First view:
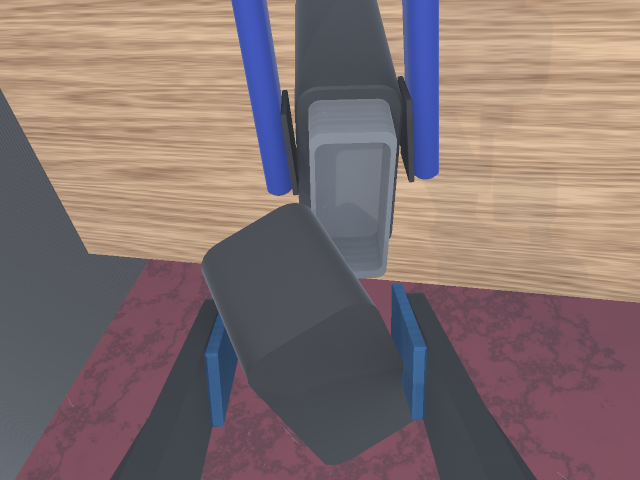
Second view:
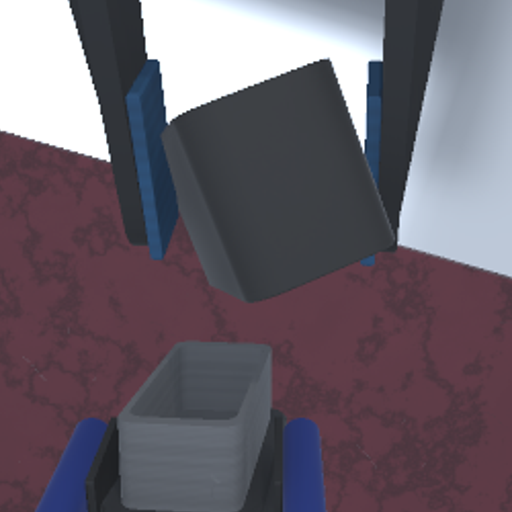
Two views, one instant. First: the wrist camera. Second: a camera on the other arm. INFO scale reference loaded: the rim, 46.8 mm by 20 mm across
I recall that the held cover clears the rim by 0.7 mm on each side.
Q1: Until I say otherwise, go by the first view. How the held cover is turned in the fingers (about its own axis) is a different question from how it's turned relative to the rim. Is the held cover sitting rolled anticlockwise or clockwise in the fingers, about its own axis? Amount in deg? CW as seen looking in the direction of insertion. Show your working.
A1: Across its leading end, its midline runs from [244, 323] to [340, 265]
Square in the fingers, that would run from [239, 312] to [343, 277]
So it's rolled about 19° anticlockwise
=> 19° anticlockwise
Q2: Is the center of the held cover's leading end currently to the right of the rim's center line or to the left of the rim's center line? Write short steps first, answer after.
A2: Leading end at [292, 294], rim at [351, 213]
Gap along the axis ≈ 19.5 mm
Pushed straight on, it lands at [292, 238]
Its miss has a component of 59.4 px to the left
Scale that way ≈ 3.94 px/mm
Offset = 59.4 / 3.94 = 15.1 mm
=> Left
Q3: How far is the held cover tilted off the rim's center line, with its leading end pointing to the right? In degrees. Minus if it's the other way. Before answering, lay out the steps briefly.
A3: Leading end at [292, 294]
20 mm back along its center line: [327, 358]
If it were straight, that would be at [292, 364]
The difference has a component of 35.5 px to the right
At about 4.73 px/mm, that's 35.5 / 4.73 = 7.5 mm
Its back end leans asin(7.5 / 20) = 22° that way, so its leading end points to the left
=> -22
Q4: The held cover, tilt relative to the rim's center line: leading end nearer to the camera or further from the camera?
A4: Nearer
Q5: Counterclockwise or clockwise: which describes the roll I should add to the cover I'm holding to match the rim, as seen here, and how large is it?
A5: Clockwise, 20°.
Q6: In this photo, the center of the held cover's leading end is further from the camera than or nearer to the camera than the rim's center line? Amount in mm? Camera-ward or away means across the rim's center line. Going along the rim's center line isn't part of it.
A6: 7.7 mm further
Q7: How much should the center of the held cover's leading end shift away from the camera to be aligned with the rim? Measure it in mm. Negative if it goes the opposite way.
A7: -7.7
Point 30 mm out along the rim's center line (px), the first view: [360, 302]
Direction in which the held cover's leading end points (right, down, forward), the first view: [-0.40, -0.62, 0.67]
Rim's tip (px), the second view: [204, 377]
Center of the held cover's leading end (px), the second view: [291, 266]
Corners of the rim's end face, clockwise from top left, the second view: [178, 340], [272, 344], [240, 427], [113, 421]
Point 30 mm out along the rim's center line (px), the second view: [201, 212]
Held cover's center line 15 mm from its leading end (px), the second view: [261, 188]
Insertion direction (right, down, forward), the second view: [-0.01, 0.96, 0.27]
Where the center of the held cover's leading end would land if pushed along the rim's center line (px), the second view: [289, 367]
